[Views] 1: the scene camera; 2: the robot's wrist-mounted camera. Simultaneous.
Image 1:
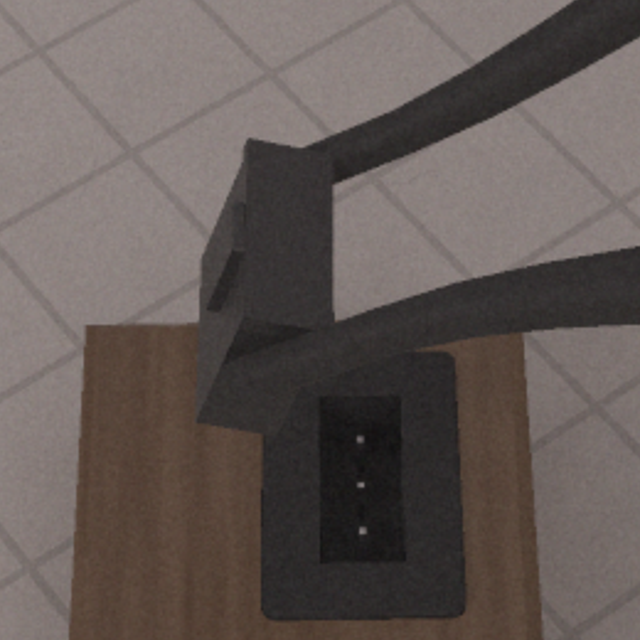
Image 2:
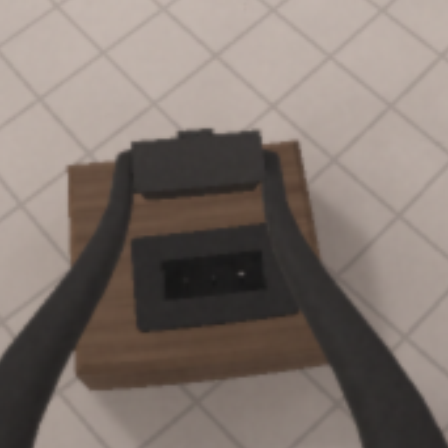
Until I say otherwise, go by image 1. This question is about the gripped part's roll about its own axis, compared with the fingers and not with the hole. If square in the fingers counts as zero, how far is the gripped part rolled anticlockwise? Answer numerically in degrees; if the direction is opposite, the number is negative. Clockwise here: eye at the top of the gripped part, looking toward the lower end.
6

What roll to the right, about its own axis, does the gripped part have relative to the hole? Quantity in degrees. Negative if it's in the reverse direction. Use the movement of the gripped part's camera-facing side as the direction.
-1

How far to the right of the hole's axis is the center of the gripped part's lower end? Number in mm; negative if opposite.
-12.6

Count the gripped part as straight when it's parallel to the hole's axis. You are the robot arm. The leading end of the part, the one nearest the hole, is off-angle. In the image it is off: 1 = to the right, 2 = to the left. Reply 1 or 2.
2

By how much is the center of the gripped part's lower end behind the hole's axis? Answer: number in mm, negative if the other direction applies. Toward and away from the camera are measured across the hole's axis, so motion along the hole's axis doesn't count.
-0.3
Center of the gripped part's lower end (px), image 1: x=237, y=347
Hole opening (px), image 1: x=361, y=477
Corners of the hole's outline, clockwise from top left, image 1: x=318, y=396, x=400, y=395, x=405, y=562, x=319, y=563
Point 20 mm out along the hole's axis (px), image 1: x=359, y=373
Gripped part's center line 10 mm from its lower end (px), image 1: x=263, y=290
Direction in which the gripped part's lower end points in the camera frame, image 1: [-0.27, 0.60, 0.75]
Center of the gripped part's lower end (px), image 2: x=198, y=174
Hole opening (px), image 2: x=213, y=275
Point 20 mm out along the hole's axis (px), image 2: x=209, y=244
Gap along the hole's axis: 26.0 mm
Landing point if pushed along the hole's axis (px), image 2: x=203, y=222
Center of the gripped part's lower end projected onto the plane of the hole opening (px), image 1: x=247, y=484

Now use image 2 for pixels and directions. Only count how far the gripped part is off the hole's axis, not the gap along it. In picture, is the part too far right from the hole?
No
